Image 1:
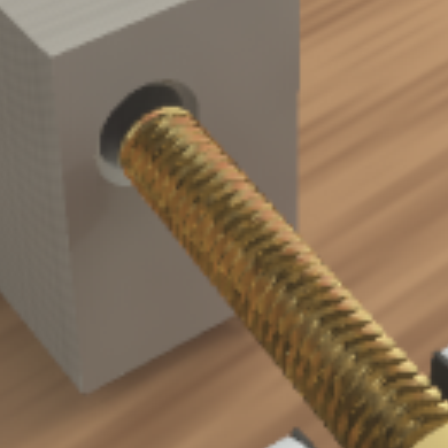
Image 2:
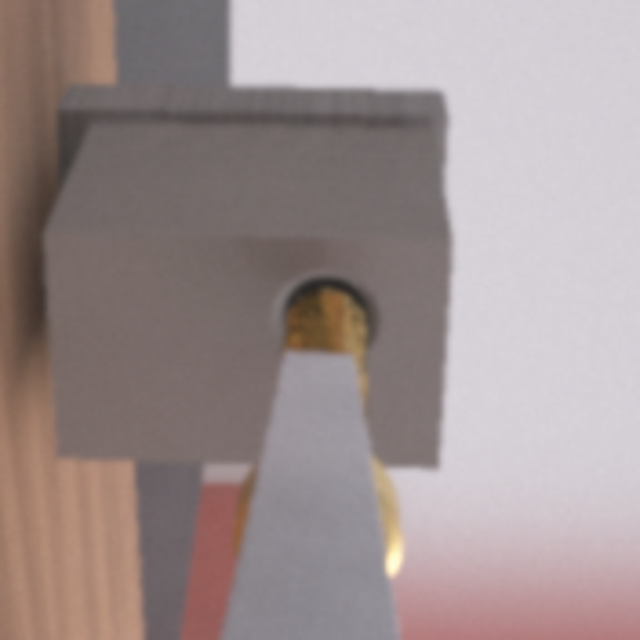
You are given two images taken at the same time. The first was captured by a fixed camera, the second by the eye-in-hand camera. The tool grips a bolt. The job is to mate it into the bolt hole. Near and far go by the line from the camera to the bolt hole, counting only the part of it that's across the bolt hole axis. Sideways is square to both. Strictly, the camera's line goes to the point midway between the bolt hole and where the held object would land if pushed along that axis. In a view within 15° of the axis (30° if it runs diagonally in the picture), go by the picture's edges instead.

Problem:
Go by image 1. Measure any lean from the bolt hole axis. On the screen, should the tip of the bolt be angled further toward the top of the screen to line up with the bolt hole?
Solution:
No

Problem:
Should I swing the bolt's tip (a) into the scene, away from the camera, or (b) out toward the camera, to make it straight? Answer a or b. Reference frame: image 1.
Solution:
b

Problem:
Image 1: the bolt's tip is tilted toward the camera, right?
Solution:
no

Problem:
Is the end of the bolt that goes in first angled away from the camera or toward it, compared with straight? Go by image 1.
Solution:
away
